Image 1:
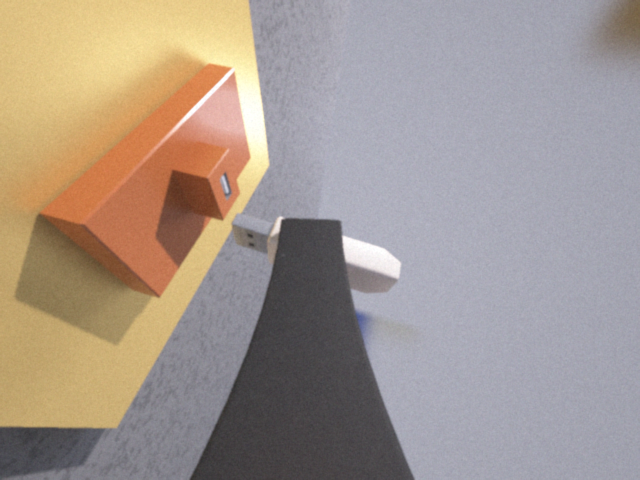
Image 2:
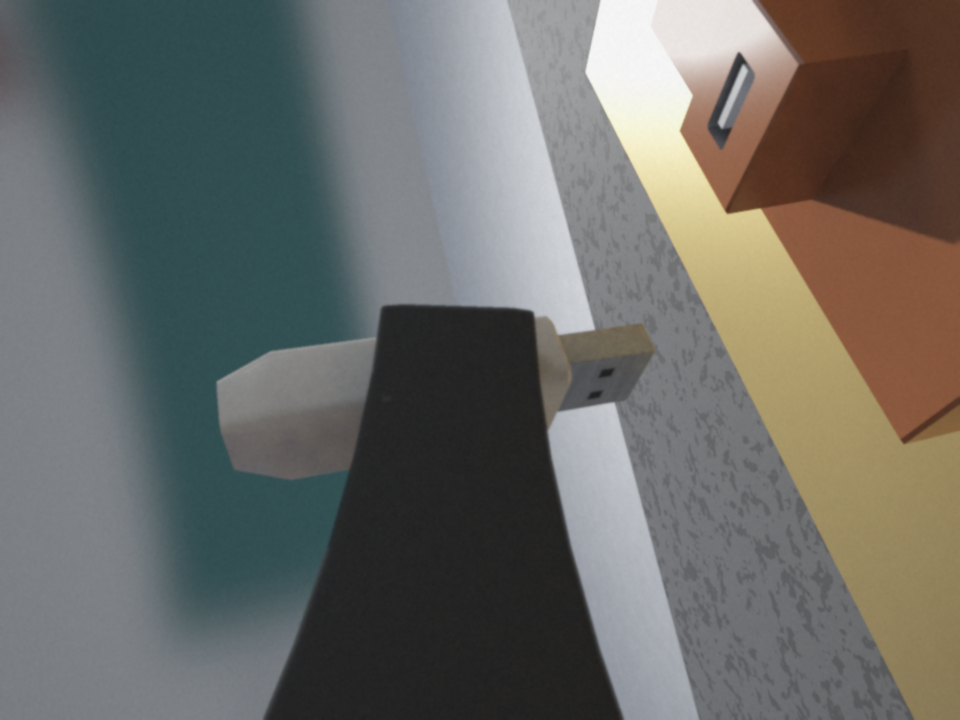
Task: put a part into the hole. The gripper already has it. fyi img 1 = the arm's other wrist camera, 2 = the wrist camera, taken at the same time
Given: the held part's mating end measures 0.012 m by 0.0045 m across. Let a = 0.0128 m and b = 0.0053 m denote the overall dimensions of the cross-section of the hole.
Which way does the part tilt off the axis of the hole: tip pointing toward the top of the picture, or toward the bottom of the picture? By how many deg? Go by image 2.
3 degrees down

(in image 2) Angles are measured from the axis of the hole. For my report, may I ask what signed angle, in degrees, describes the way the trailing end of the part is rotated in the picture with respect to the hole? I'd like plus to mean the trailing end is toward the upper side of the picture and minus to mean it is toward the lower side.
+3°

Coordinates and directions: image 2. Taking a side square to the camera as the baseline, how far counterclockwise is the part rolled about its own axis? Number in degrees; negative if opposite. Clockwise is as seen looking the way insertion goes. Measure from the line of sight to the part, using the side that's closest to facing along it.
30

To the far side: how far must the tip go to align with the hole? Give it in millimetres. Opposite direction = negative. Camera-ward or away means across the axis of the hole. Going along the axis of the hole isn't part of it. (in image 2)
5.0

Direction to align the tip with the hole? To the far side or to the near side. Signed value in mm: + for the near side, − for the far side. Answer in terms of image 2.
-5.0

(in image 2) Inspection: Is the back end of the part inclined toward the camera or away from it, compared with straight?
The back end is inclined 4° toward the camera.

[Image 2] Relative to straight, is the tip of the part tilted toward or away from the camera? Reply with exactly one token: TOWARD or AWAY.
AWAY

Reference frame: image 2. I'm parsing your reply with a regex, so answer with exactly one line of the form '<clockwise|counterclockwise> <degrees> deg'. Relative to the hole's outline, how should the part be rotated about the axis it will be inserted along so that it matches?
clockwise 2 deg
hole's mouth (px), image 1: [226, 186]
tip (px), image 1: [236, 229]
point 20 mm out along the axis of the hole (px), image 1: [271, 197]
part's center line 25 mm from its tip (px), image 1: [313, 253]
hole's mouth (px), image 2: [729, 102]
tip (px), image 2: [635, 363]
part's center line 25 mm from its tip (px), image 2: [447, 392]
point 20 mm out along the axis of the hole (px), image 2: [591, 122]
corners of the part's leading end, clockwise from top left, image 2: [643, 321], [657, 351], [627, 401], [615, 373]
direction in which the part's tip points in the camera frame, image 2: [0.96, -0.14, 0.25]
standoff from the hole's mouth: 20.9 mm
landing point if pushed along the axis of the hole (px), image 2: [778, 333]
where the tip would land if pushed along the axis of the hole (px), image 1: [175, 212]

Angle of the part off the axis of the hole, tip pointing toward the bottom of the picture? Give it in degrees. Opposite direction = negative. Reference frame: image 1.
-3

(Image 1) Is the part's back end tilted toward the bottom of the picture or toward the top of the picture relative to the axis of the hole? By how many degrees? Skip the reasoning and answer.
3 degrees down

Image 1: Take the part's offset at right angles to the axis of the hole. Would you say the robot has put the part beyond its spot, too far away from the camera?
No

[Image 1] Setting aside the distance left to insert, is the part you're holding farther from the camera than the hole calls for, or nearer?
Nearer
